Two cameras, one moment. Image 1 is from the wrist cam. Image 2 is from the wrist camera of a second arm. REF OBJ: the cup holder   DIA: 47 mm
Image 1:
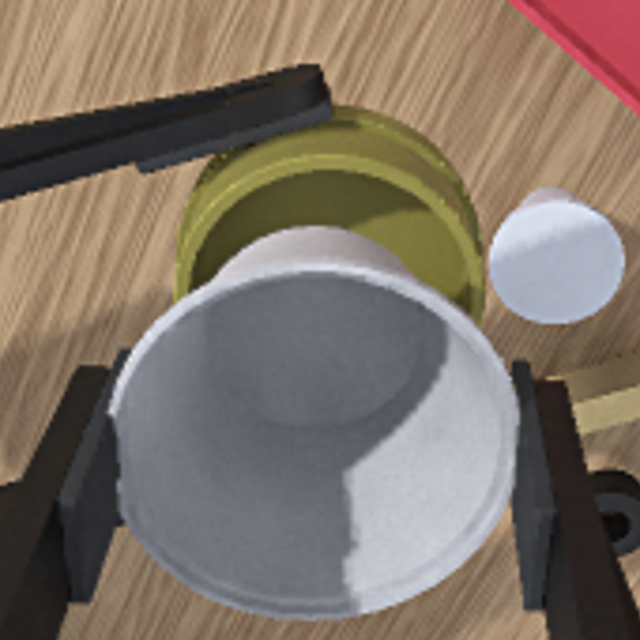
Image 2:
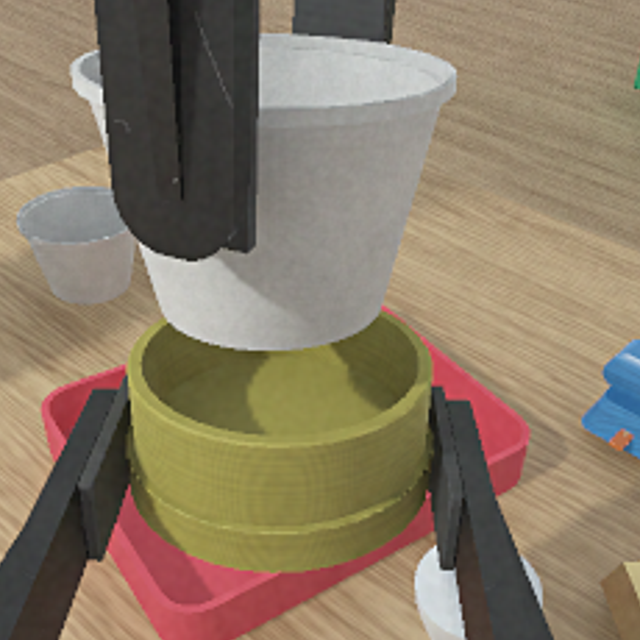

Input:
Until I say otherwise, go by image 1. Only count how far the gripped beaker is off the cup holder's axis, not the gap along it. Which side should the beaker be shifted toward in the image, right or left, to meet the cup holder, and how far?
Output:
Right, 2.5 mm
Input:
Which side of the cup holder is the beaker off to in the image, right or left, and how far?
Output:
Left, 2.5 mm
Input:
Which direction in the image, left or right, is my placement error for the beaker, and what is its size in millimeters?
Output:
Left, 2.5 mm
